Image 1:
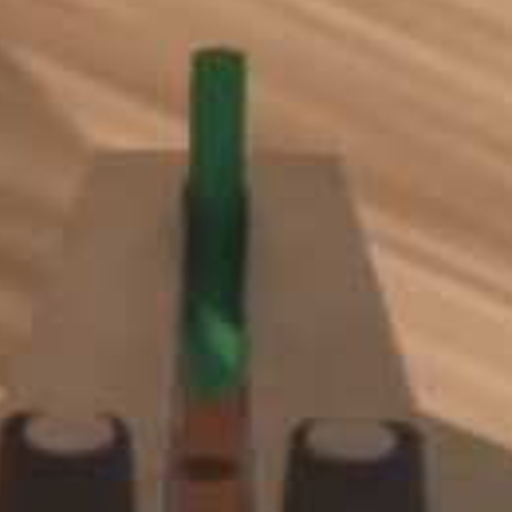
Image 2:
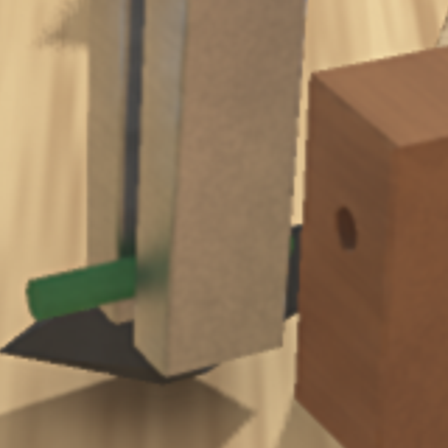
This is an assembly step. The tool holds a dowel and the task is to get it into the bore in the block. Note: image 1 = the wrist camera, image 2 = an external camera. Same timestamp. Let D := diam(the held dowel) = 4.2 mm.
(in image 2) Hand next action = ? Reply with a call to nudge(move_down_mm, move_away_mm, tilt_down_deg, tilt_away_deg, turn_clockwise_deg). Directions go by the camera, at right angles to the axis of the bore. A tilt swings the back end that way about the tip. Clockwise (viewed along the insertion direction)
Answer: nudge(0.1, -0.1, 0, 0, 0)
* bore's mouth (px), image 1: (207, 467)
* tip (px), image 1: (210, 397)
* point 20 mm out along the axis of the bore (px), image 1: (213, 231)
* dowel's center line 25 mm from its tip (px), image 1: (217, 92)
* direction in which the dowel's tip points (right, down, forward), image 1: [-0.01, 0.95, 0.32]
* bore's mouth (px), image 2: (345, 228)
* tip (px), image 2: (291, 240)
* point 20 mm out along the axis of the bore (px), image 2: (167, 270)
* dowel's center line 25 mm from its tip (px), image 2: (61, 293)
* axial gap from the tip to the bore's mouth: 6.1 mm
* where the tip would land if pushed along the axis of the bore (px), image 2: (345, 228)
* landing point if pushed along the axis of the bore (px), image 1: (209, 467)
